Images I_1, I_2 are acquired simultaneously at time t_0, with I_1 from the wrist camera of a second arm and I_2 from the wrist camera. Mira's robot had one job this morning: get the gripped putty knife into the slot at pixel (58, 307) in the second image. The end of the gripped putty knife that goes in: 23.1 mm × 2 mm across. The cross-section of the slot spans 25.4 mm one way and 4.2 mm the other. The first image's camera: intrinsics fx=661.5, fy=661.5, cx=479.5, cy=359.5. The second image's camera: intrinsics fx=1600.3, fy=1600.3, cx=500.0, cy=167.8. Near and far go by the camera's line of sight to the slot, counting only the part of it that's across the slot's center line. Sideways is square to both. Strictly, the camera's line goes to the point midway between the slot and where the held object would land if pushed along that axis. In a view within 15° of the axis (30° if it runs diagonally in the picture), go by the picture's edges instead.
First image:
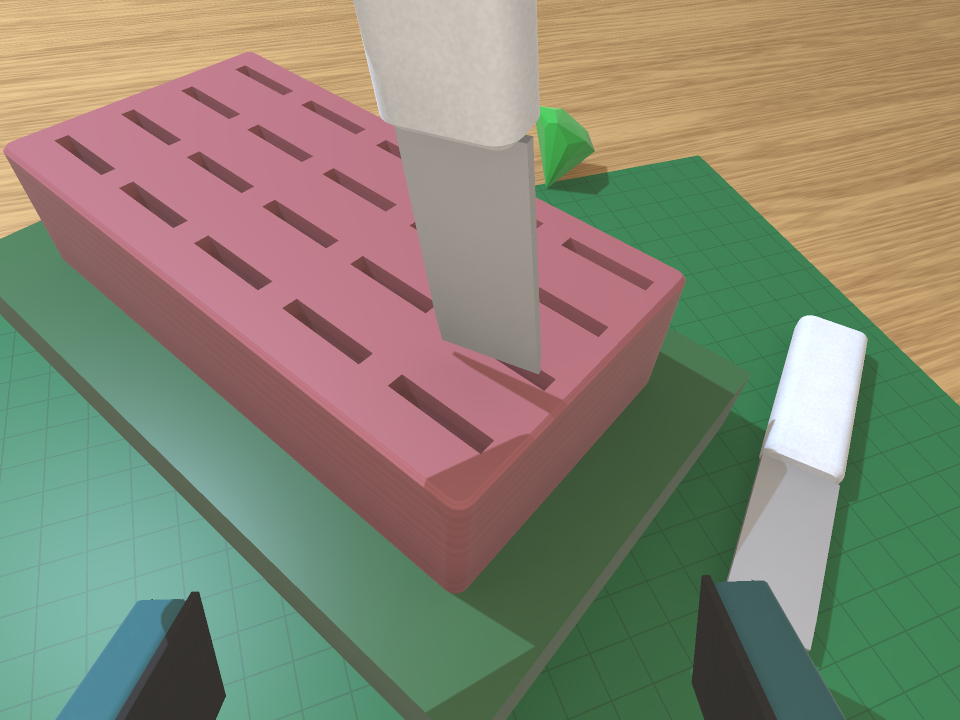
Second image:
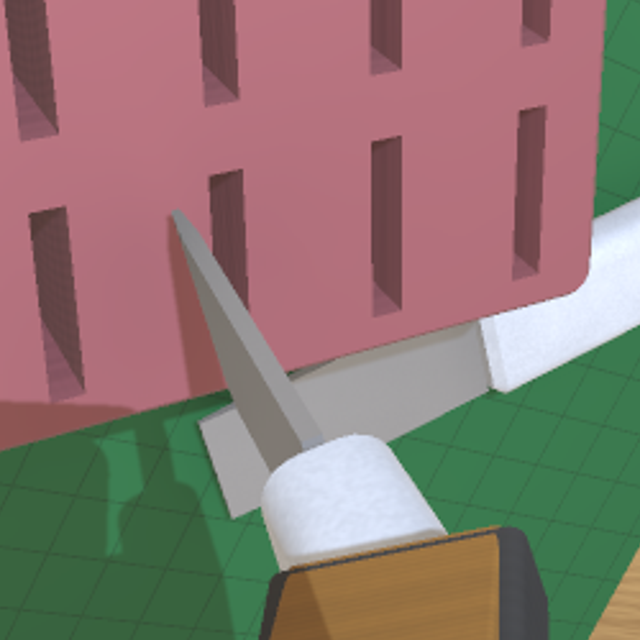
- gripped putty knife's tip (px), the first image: (490, 354)
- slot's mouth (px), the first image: (439, 412)
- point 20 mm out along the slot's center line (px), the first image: (439, 346)
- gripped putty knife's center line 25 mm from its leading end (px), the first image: (478, 267)
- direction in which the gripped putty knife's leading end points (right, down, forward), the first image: [0.10, 0.63, 0.77]
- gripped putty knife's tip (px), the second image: (202, 294)
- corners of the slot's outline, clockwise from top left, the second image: (28, 213), (66, 205), (85, 394), (50, 403)
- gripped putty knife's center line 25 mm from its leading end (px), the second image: (258, 393)
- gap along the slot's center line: 4.6 mm
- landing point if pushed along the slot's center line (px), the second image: (188, 277)
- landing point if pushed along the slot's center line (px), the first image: (488, 369)
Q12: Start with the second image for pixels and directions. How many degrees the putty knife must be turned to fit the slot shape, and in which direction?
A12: 11° clockwise
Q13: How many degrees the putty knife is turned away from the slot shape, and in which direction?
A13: 11° counterclockwise
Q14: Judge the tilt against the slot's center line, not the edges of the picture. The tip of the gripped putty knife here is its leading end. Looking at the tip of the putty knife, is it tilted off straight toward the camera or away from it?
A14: Away
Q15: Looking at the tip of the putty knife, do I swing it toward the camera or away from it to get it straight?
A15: Toward
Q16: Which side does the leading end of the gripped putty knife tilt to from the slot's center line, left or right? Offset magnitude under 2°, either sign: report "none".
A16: right
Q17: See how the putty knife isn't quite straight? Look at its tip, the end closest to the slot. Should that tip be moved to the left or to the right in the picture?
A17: Left
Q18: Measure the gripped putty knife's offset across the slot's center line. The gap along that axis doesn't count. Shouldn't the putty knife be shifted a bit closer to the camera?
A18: Yes
